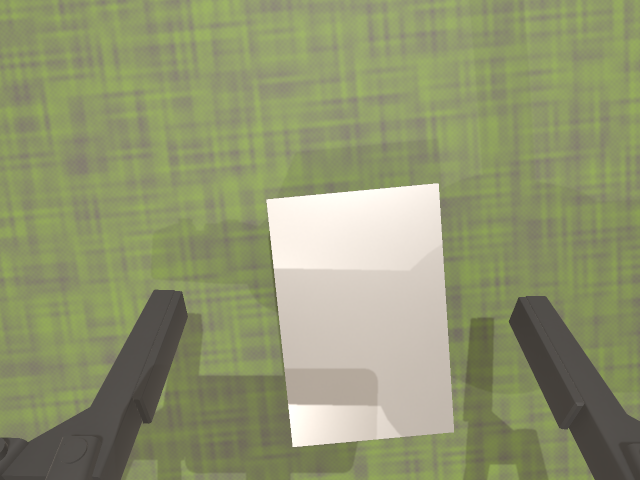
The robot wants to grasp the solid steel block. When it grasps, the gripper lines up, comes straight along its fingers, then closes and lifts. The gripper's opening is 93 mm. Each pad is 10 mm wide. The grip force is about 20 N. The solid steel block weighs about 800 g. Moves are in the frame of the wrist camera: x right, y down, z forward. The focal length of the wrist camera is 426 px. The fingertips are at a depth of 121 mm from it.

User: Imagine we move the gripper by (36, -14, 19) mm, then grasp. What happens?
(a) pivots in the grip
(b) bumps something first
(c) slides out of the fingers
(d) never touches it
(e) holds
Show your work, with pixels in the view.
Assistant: Open fingertips: (313, 250) and (596, 255)
Their height above the table: 9 mm
Way in: a finger hits the solid steel block at (302, 319).
Answer: b

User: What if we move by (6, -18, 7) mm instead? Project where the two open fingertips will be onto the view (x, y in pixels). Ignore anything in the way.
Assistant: (214, 241) and (523, 246)

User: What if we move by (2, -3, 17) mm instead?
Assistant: (209, 286) and (496, 291)
